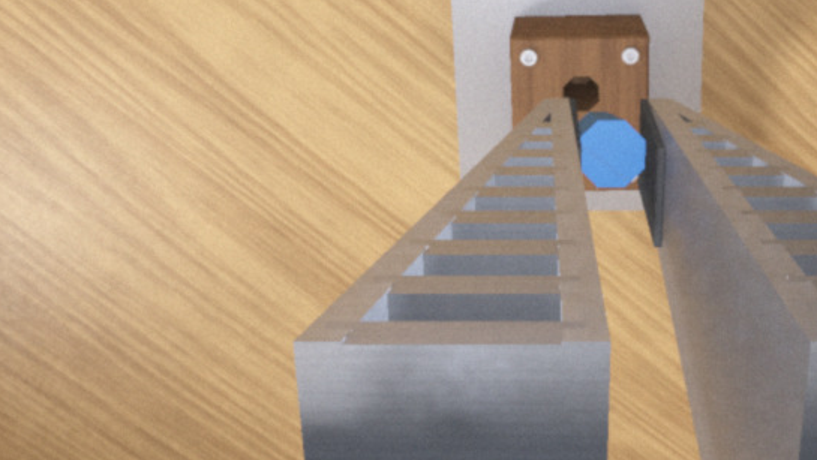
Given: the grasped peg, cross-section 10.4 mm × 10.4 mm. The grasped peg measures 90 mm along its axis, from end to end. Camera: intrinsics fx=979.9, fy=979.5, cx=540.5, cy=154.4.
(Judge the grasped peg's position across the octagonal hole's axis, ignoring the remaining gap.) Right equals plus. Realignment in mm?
-3.1 mm
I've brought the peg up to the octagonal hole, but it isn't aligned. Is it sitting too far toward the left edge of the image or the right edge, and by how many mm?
The right edge, 3.1 mm
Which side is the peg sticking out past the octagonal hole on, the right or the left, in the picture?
right
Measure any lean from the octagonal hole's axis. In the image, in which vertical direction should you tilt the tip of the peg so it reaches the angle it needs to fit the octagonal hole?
Up
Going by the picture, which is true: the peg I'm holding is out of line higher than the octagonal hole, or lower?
higher
